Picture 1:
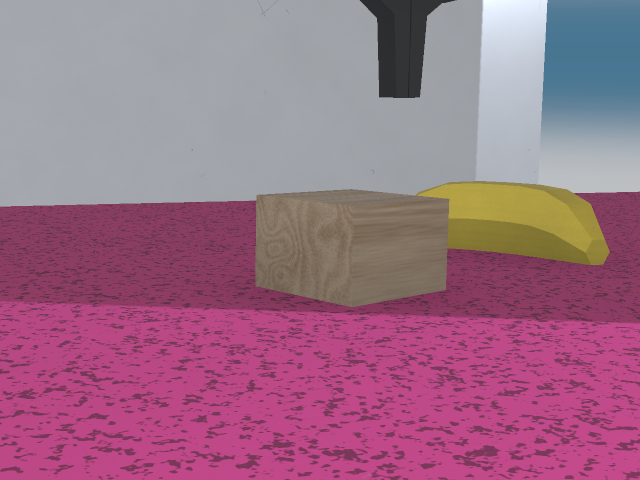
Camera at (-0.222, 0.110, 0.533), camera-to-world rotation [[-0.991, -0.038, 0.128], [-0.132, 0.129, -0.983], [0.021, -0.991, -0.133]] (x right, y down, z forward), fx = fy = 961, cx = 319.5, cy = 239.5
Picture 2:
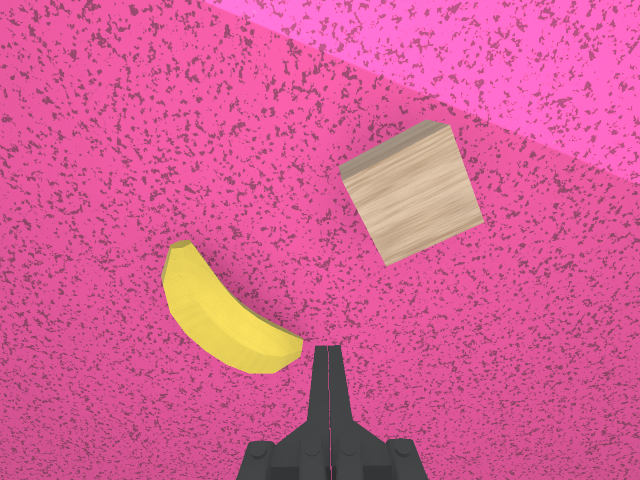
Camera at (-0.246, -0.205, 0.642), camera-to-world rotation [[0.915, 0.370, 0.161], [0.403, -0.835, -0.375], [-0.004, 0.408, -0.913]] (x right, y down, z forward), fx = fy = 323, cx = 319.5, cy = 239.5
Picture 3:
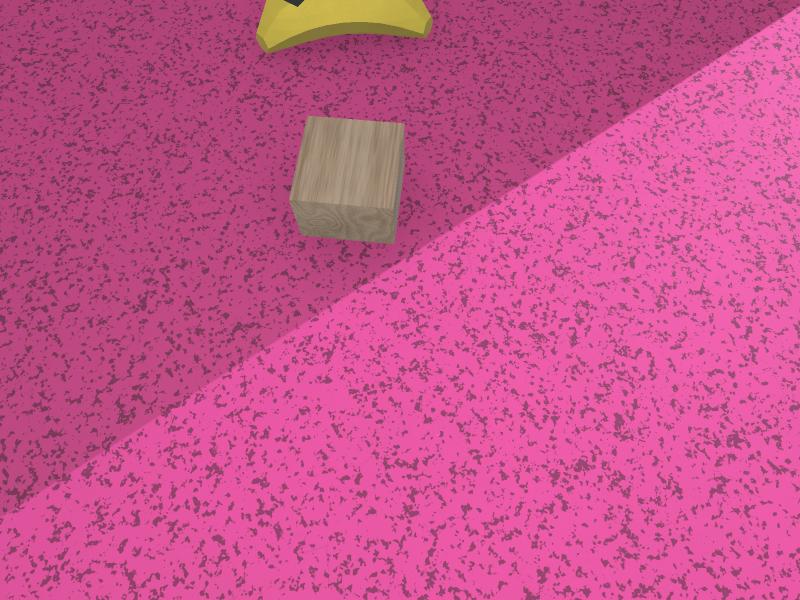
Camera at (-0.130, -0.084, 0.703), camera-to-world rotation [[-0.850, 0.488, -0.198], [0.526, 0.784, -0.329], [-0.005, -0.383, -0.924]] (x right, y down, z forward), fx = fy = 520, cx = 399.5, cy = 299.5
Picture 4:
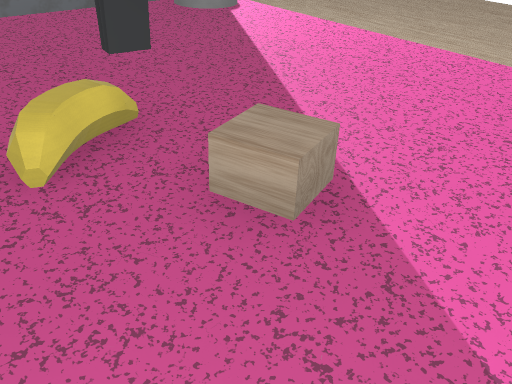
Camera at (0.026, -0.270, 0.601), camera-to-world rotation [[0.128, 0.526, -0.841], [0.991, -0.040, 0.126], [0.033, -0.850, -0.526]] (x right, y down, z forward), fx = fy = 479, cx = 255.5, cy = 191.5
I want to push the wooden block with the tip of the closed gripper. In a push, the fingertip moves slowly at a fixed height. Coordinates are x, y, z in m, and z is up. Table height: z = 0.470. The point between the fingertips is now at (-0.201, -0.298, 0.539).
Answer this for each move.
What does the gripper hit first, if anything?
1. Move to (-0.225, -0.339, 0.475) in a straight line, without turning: The banana
